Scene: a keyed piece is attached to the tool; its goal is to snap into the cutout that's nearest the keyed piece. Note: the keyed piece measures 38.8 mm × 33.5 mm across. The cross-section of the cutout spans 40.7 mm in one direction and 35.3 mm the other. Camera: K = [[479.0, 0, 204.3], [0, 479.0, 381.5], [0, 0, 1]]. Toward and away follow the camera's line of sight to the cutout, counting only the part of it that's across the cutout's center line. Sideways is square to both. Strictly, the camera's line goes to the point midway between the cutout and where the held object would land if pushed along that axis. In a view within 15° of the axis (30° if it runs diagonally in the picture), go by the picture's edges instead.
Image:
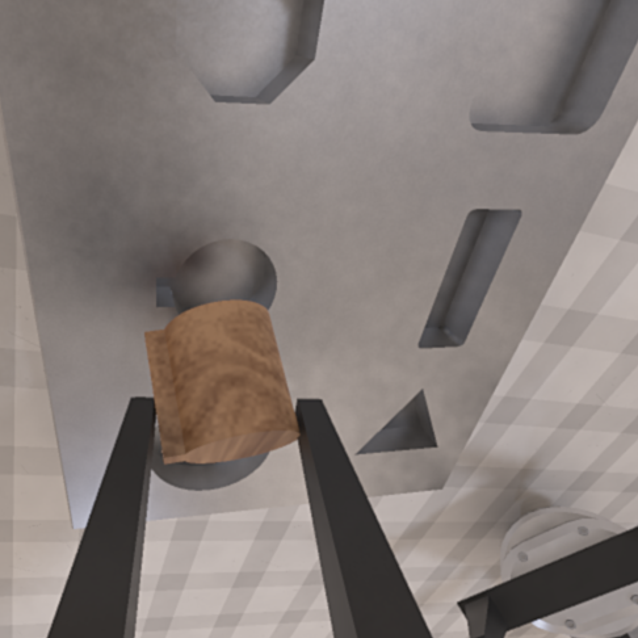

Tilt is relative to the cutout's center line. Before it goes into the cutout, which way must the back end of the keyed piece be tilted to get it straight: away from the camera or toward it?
The back end must be tilted 31° toward the camera.

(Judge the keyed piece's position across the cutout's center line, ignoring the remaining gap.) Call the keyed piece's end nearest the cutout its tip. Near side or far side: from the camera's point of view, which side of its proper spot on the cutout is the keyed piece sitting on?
Far side

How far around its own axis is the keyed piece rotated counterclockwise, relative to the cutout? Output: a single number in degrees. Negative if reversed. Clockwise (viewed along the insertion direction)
6

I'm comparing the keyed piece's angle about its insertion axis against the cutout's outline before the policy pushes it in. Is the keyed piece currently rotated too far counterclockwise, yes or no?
Yes.

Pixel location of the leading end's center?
(216, 328)

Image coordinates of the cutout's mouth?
(225, 291)

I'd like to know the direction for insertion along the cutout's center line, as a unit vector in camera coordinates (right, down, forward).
[-0.17, -0.60, 0.78]

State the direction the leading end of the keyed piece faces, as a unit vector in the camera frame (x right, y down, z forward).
[-0.18, -0.93, 0.33]

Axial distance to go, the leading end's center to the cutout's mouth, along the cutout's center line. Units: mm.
16.4 mm

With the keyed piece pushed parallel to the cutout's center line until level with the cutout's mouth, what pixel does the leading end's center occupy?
(207, 303)

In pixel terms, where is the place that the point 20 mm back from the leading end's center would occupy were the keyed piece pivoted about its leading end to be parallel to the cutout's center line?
(230, 365)
